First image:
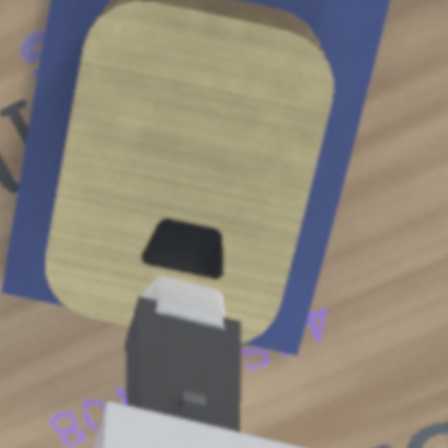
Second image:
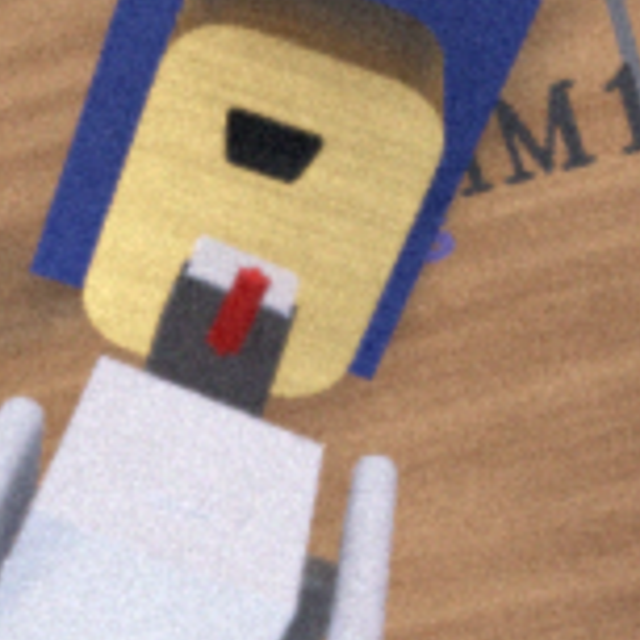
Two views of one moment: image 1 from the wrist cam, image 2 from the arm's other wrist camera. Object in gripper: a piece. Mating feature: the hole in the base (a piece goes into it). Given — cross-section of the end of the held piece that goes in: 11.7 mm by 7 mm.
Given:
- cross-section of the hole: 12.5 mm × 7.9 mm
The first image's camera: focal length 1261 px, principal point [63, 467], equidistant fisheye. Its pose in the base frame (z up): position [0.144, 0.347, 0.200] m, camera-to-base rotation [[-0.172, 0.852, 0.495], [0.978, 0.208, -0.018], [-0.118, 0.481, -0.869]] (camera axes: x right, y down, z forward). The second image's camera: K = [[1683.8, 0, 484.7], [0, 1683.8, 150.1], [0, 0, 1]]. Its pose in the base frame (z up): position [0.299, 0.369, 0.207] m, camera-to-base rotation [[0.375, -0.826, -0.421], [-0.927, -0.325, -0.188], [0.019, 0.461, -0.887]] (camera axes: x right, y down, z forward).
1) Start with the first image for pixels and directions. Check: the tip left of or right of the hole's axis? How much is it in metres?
0.0002 m right
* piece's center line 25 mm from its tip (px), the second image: [202, 395]
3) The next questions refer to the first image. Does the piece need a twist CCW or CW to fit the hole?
It needs a 4° twist CCW.
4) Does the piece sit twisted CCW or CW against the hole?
It sits twisted 4° CW.
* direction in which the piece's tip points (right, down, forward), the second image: [0.00, -0.35, 0.93]
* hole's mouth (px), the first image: [186, 247]
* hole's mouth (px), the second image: [268, 147]
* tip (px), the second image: [238, 280]
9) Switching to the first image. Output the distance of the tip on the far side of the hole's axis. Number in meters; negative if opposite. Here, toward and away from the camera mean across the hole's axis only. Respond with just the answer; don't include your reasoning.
-0.0018
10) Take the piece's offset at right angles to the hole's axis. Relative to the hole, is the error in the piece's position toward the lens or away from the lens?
Toward the lens
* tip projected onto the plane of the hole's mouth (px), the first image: [188, 236]
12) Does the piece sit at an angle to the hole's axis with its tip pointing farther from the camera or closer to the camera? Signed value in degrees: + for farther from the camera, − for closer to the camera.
-6
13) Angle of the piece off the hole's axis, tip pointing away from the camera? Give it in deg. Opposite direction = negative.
-6
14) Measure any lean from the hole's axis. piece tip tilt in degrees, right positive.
-3
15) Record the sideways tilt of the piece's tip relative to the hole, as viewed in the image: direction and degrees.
Left, 3°
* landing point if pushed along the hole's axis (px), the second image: [264, 160]
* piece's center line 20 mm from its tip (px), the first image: [183, 389]
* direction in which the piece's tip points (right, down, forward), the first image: [0.08, -0.58, 0.81]
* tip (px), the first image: [182, 305]
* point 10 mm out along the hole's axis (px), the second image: [260, 187]
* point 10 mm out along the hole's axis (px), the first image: [184, 271]
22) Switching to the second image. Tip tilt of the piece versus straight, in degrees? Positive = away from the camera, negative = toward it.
+6°
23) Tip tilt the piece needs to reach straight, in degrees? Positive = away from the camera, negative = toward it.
-6°
